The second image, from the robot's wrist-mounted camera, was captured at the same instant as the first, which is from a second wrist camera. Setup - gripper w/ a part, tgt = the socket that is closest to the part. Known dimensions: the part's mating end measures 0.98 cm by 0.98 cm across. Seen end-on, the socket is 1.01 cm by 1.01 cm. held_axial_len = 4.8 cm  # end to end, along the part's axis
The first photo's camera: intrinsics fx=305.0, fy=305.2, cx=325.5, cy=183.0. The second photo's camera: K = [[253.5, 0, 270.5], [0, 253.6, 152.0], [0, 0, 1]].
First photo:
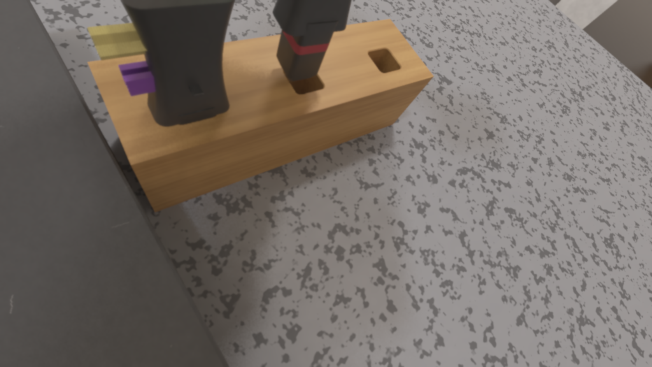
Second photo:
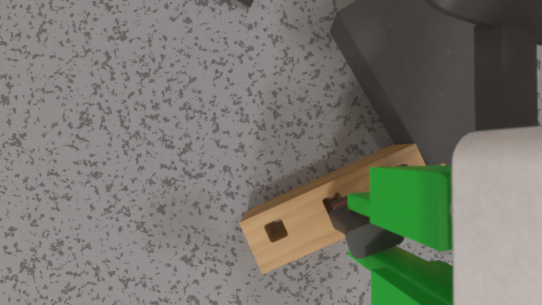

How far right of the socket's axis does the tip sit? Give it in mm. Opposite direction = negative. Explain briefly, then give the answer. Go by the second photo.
Tip at [341, 206], socket at [334, 204]
Gap along the axis ≈ 2.2 mm
Pushed straight in, it lands at [340, 205]
Its miss has a component of 6.1 px right
Scale that way ≈ 1.94 px/mm
Offset = 6.1 / 1.94 = 3.1 mm
So: +3.1
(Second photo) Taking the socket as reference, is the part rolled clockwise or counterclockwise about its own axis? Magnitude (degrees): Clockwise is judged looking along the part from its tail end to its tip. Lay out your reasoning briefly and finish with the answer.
Across its tip, its midline runs from [334, 209] to [348, 204]
Matched to the socket, that would run from [334, 209] to [348, 203]
So it's rolled about 2° clockwise
So: Clockwise, 2°
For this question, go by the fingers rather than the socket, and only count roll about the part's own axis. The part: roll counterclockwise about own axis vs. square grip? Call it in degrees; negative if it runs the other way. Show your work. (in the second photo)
Across its tip, its midline runs from [334, 209] to [348, 204]
Square in the fingers, that would run from [334, 206] to [349, 206]
So it's rolled about 22° counterclockwise
So: +22
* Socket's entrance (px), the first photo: [304, 78]
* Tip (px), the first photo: [295, 69]
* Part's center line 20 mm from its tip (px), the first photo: [314, 7]
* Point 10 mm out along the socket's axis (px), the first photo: [313, 52]
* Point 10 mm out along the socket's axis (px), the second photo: [338, 208]
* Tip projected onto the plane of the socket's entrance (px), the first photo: [293, 75]
